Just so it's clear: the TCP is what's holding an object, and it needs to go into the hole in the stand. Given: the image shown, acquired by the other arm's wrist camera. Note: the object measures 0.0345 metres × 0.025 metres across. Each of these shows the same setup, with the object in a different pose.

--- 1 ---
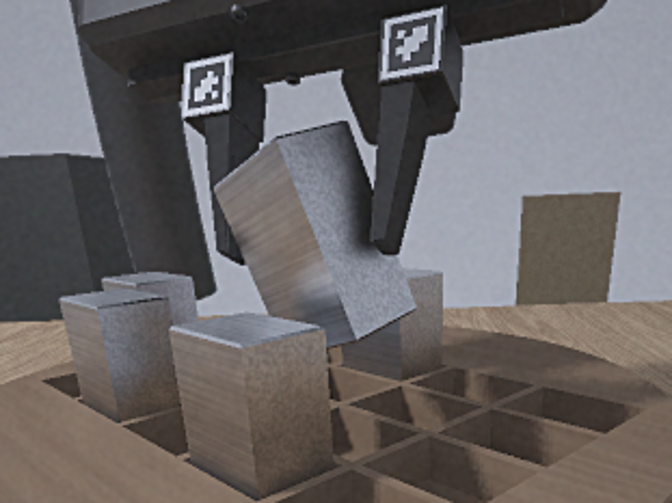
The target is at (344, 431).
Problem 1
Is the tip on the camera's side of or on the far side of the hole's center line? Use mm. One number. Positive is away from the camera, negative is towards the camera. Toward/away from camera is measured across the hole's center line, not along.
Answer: 2.3
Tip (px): (350, 335)

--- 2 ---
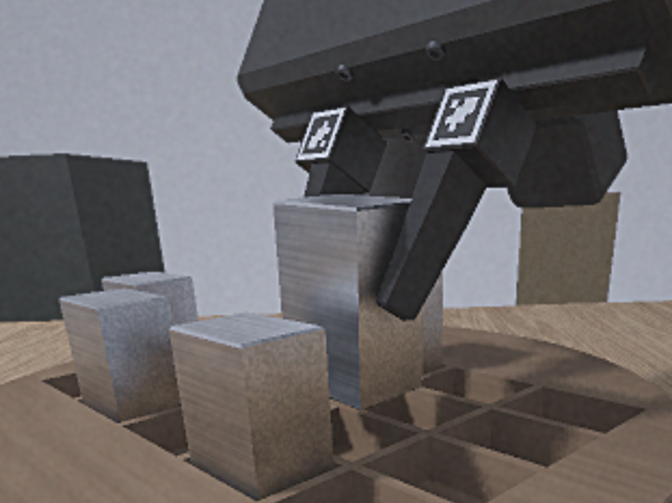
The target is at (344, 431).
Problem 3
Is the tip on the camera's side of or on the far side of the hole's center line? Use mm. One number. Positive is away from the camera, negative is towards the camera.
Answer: 2.7
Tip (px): (352, 385)

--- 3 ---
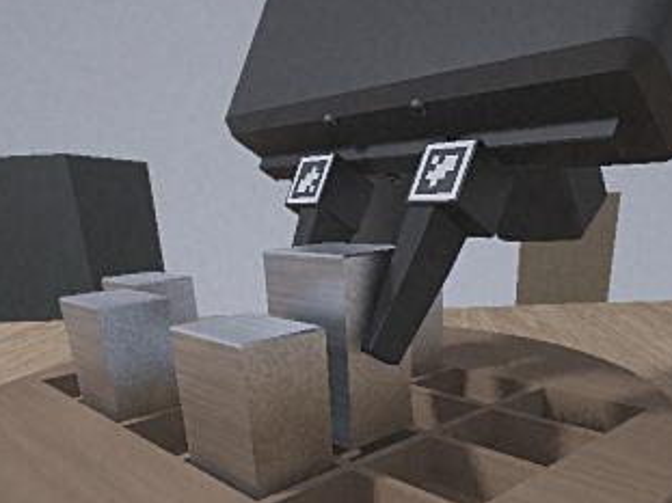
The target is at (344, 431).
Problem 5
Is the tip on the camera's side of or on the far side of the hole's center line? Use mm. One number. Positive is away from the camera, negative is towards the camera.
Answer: 0.0
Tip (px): (344, 425)

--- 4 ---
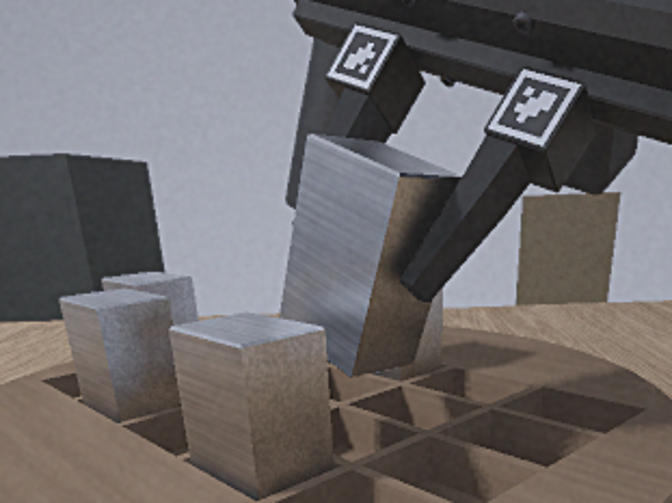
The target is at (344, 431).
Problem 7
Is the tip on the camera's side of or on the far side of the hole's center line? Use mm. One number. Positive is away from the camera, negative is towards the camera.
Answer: 2.2
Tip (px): (344, 345)

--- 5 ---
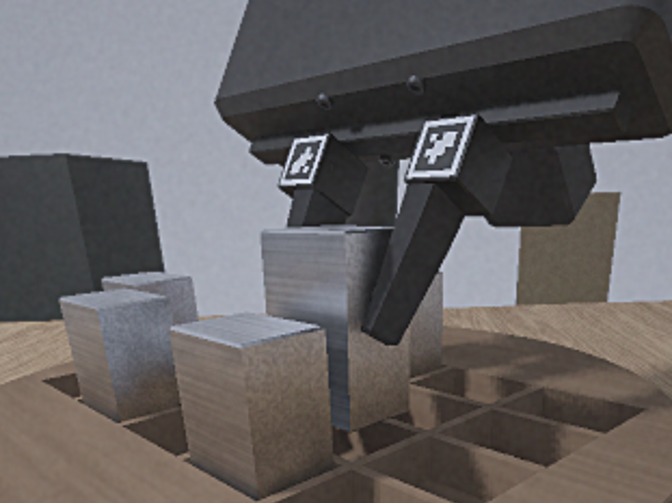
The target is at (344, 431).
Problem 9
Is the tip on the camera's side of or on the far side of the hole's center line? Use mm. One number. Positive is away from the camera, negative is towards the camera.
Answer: -0.2
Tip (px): (340, 410)

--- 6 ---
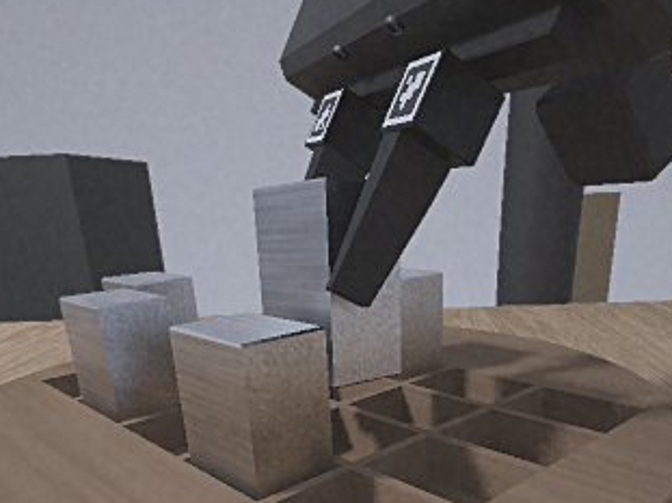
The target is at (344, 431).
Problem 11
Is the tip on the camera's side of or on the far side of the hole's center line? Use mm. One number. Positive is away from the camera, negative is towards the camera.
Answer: 2.0
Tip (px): (332, 373)

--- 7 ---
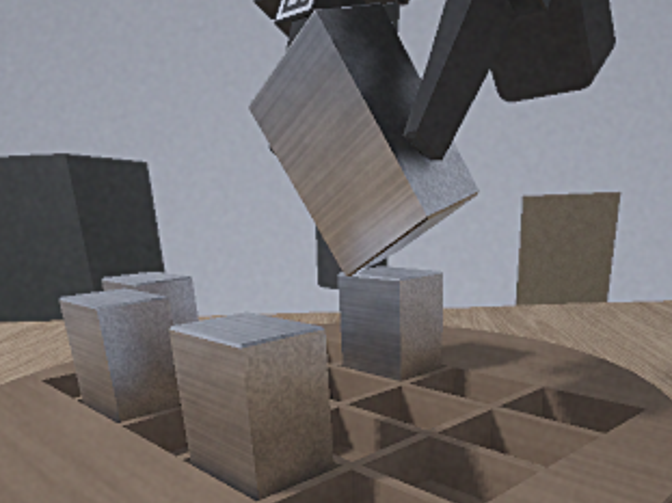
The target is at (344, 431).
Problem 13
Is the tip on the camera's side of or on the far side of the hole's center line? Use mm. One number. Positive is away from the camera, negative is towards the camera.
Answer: 1.2
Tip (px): (411, 237)
